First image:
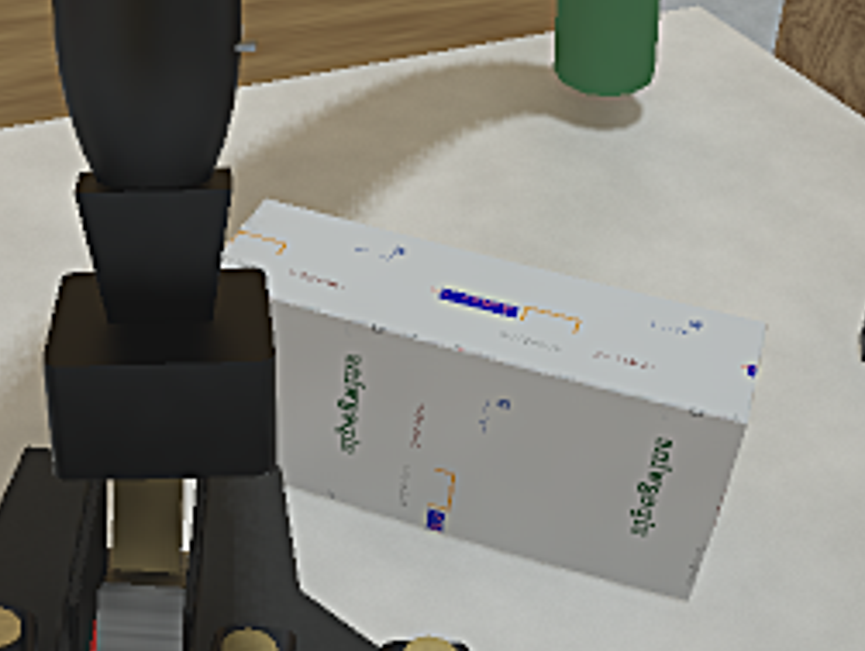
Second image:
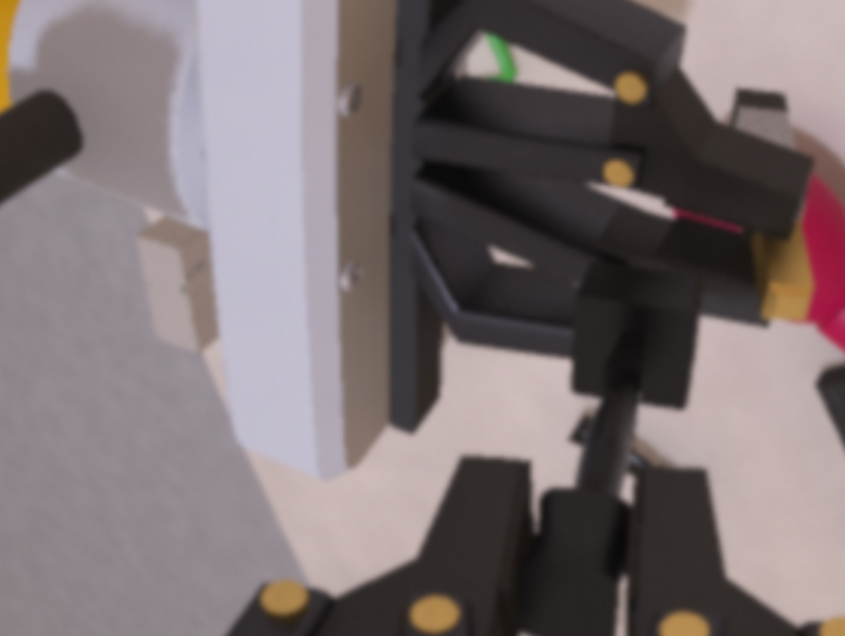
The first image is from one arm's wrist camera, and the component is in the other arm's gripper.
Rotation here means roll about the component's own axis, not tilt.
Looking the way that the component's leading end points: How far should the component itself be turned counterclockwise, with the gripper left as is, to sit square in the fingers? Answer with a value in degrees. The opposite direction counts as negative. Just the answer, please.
3.0
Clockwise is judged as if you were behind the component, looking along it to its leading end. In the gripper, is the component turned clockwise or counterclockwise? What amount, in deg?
3.0° clockwise
